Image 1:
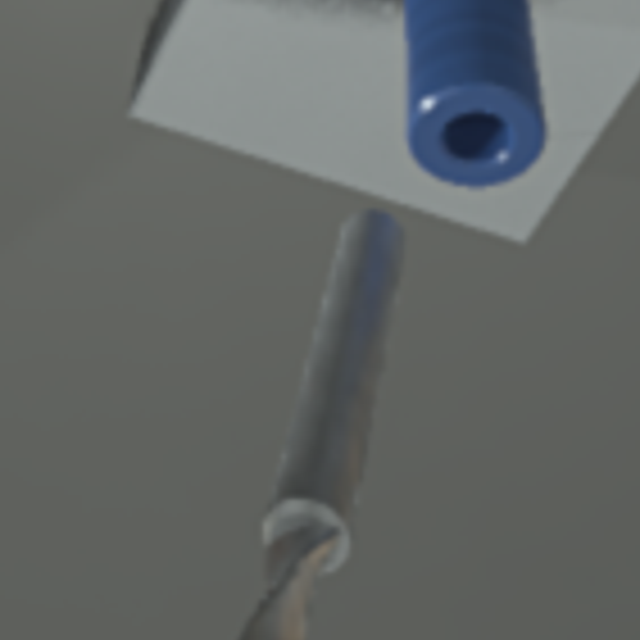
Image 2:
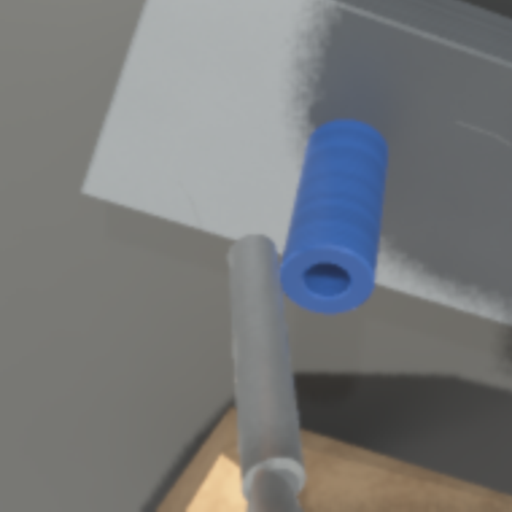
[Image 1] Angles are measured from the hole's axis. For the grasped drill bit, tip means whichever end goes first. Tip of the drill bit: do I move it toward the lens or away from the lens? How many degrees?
Toward the lens, 16°
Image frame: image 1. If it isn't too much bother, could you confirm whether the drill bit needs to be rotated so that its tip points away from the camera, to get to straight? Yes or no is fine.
No
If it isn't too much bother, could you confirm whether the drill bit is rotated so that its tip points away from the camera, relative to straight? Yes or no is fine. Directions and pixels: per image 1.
Yes
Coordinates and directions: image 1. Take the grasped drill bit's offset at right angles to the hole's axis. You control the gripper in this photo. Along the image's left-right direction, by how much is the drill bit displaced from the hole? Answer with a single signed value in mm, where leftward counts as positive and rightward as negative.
+9 mm
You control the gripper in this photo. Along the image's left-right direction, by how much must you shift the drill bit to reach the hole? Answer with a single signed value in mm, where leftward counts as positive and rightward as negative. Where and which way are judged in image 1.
-9 mm
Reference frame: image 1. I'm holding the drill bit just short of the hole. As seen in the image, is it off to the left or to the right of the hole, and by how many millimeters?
To the left, 9 mm
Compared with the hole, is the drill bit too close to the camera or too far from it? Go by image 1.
Too far
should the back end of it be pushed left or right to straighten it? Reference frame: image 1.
right
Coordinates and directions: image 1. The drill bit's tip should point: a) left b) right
a
